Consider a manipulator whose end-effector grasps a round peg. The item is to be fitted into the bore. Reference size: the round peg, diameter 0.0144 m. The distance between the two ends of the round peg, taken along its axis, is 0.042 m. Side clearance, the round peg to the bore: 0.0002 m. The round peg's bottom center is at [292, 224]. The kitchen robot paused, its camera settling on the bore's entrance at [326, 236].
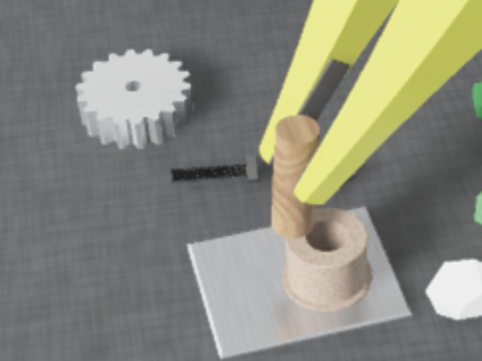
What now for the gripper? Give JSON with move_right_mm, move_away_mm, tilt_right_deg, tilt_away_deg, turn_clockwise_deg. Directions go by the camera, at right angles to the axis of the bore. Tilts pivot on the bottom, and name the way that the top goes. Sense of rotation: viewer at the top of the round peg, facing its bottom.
{"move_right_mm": 11.8, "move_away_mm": -4.1, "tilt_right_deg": -4, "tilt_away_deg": -2, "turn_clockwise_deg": 0}
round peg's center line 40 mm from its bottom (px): [296, 134]
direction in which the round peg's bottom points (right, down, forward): [-0.04, 0.64, 0.77]
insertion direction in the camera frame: [0.03, 0.61, 0.79]
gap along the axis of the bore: 2 mm
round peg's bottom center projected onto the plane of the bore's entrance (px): [292, 228]
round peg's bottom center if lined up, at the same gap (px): [326, 231]
